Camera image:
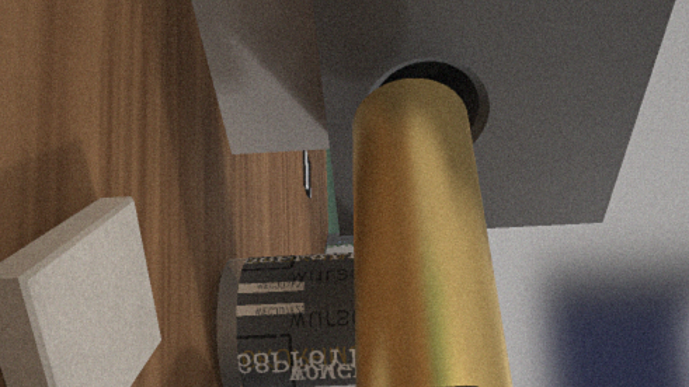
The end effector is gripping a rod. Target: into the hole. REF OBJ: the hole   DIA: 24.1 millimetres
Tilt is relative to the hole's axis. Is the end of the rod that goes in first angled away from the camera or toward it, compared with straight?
toward
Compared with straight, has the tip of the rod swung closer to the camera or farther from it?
closer
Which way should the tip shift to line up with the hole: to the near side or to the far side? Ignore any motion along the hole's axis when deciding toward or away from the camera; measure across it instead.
Far side
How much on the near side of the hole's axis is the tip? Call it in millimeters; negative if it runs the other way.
5
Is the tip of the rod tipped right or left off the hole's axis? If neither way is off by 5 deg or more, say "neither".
neither
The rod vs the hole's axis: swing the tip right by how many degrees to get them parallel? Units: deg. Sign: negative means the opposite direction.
-1
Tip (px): [409, 126]
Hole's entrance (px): [425, 115]
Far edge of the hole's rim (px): [430, 158]
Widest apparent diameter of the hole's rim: 110 px
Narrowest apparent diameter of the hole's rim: 91 px
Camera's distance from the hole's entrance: 14.7 cm
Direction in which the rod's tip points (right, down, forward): [-0.01, -0.82, 0.57]
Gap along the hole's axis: 9 mm
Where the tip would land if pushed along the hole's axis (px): [407, 100]
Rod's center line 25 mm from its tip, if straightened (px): [418, 209]
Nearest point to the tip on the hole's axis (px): [428, 142]
